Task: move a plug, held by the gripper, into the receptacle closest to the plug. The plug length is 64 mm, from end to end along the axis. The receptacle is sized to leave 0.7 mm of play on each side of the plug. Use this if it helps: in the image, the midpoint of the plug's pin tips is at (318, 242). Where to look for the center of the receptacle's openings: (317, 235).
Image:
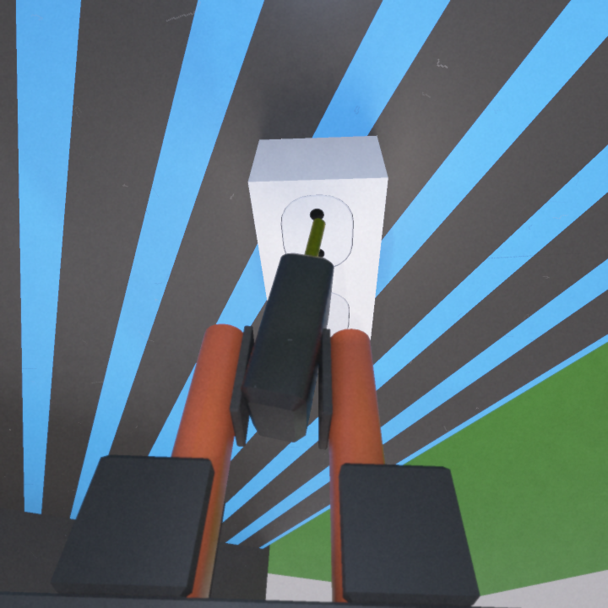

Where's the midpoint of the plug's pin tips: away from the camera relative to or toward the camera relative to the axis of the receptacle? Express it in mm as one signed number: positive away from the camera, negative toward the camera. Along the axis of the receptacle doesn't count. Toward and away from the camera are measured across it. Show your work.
Tip at (318, 242), receptacle at (317, 235)
Gap along the axis ≈ 21.6 mm
Pushed straight in, it lands at (318, 209)
Its miss has a component of 25.9 px toward the camera
Scale that way ≈ 2.16 px/mm
Offset = 25.9 / 2.16 = 12.0 mm
Final answer: -12.0
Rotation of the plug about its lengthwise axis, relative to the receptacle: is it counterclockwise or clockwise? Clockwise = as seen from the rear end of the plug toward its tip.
Clockwise
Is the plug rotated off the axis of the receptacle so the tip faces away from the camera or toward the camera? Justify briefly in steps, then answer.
If it were straight, the plug would be seen about 36° from end-on
It's seen about 48° from end-on
Its rear end leans 48 - 36 = 12° away from the camera, so its tip points toward the camera
Final answer: Toward
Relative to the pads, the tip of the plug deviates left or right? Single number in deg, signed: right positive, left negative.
10
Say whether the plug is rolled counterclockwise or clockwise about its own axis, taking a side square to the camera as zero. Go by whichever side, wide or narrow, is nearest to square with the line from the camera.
Counterclockwise
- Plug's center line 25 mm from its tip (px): (304, 300)
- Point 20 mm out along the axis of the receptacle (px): (317, 266)
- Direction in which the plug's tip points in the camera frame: [0.19, -0.82, 0.54]
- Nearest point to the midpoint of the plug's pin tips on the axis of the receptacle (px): (317, 268)
